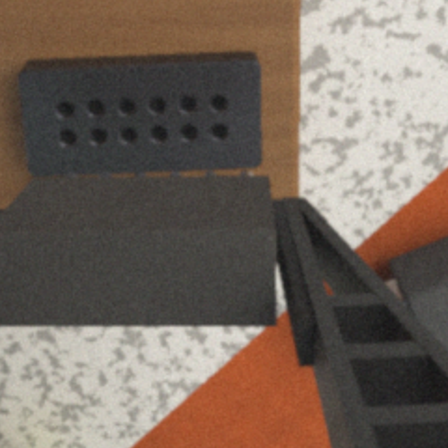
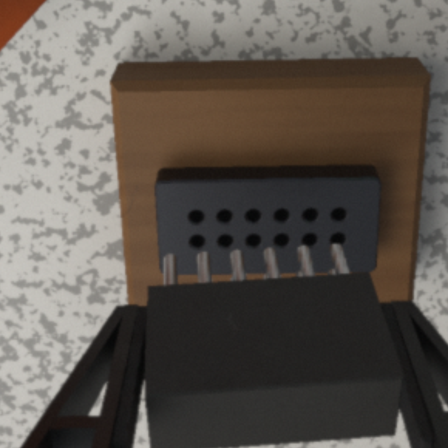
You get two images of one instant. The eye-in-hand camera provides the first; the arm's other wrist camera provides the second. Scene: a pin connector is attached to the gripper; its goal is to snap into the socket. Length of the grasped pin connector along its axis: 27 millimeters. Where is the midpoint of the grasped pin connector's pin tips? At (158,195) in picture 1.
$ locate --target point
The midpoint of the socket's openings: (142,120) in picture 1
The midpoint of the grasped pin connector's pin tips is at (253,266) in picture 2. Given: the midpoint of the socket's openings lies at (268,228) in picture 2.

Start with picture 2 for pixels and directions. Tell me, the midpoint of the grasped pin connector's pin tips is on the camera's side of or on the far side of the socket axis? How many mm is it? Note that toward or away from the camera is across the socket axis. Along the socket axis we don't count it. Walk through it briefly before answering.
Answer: Picture 2: leading end at (253,266), socket at (268,228)
Picture 1: leading end at (158,195), socket at (142,120)
Let g be the gap along the axis, d the offset away from picture 2's camera, and s the offset to the right in picture 2
s ≈ -2.8 mm
In picture 2 it looks 5.5 mm out along the axis: 0.51 g + 0.86 d + 0.02 s = 5.5
In picture 1 it looks 10.3 mm out along the axis: 0.39 g - 0.9 d + 0.2 s = 10.3
Solving: g = 18.1 mm, d = -4.2 mm
So: 4.2 mm to the camera's side

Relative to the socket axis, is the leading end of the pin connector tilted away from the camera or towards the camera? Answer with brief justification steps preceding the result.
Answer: If it were straight, the pin connector would be seen about 34° from end-on
It's seen about 43° from end-on
Its rear end leans 43 - 34 = 9° away from the camera, so its leading end points towards the camera
So: Towards

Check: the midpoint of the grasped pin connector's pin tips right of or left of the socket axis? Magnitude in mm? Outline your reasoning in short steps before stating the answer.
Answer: Leading end at (253,266), socket at (268,228)
Gap along the axis ≈ 18.0 mm
Pushed straight in, it lands at (251,208)
Its miss has a component of 15.7 px left
Scale that way ≈ 5.61 px/mm
Offset = 15.7 / 5.61 = 2.8 mm
So: 2.8 mm left

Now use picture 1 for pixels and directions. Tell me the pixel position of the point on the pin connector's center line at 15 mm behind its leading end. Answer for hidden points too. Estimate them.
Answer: (145,236)

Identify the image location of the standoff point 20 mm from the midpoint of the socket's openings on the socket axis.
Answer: (135,176)

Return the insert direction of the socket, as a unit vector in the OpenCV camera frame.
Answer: [-0.03, -0.28, 0.96]

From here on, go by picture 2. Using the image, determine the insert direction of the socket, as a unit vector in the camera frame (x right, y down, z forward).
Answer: [0.00, -0.35, 0.94]

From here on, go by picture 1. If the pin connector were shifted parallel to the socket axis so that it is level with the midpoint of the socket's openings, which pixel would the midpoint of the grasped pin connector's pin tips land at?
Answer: (161,142)

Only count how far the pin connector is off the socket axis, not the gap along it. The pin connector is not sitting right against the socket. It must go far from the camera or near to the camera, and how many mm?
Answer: Near to the camera, by 3.7 mm.

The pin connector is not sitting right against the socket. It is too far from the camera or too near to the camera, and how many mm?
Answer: Too far from the camera, by 3.7 mm.
